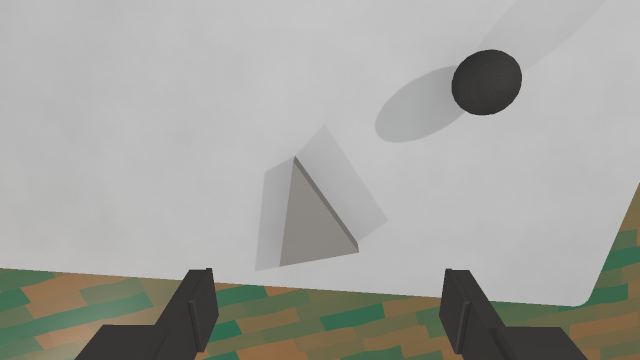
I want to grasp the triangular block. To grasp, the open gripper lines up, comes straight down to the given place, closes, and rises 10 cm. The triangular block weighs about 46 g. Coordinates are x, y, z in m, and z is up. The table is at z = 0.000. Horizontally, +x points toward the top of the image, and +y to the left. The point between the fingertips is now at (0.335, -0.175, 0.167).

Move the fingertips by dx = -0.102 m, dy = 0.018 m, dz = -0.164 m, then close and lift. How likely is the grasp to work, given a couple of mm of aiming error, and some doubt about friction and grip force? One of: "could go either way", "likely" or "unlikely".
could go either way
